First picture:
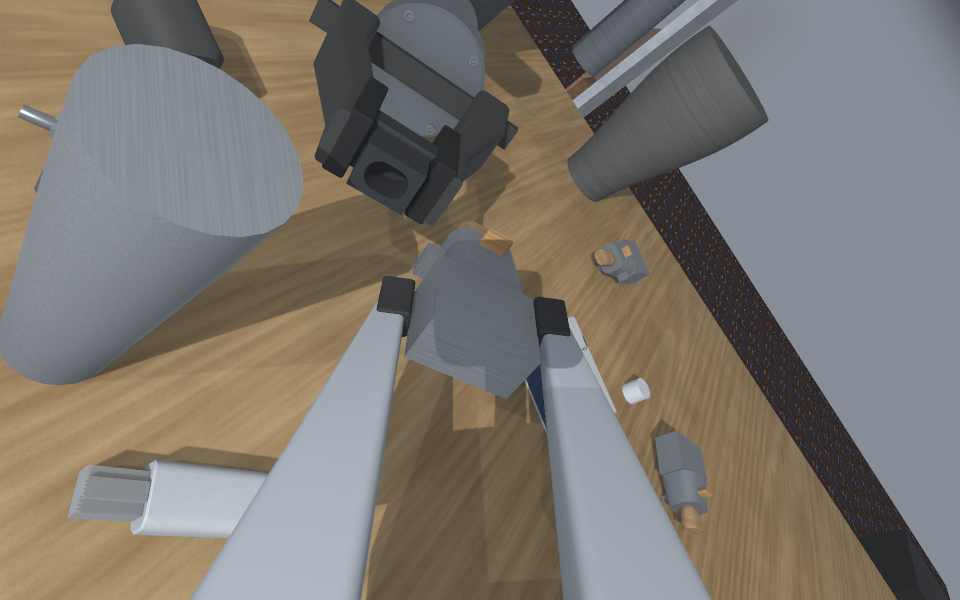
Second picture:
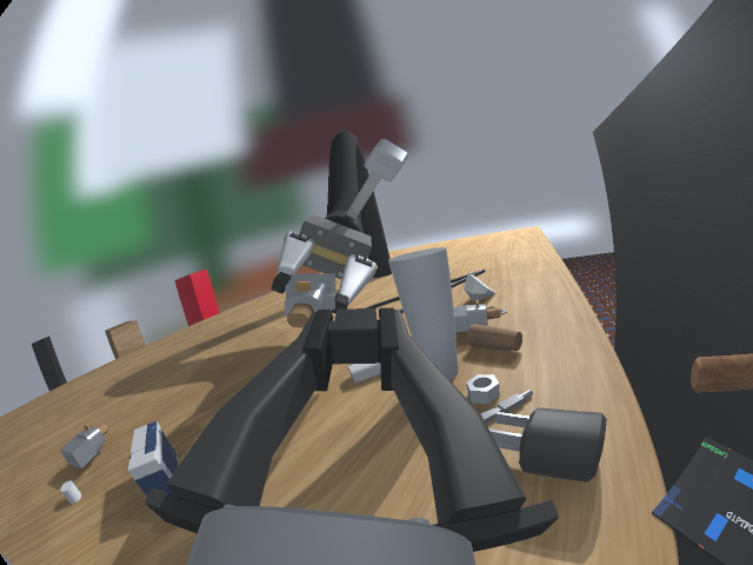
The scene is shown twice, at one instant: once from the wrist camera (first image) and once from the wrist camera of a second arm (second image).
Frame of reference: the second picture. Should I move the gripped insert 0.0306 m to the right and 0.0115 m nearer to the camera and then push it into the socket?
Not yet. Tilt the gripped insert's tail end 2° nearer to the camera, pivoting on its tip. Twist it 3° clockwise, as seen from its tail end. Then make that move, and guide it straight in.
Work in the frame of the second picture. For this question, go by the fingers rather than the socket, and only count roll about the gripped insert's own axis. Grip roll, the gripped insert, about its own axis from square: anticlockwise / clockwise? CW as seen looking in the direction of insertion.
clockwise
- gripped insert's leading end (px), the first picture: (474, 234)
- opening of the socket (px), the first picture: (386, 180)
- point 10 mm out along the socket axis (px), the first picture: (381, 195)
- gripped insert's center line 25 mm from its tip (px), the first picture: (473, 281)
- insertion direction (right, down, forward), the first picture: [0.01, -0.60, 0.80]
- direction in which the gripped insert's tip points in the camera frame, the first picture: [0.00, -0.63, 0.78]
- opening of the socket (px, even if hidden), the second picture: (357, 322)
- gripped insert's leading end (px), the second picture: (297, 320)
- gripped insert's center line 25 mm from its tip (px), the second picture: (306, 302)
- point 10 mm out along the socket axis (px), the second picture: (358, 313)
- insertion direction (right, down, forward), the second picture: [0.03, 0.37, -0.93]
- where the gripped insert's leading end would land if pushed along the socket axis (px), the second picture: (296, 322)
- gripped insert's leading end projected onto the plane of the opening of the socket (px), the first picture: (474, 231)
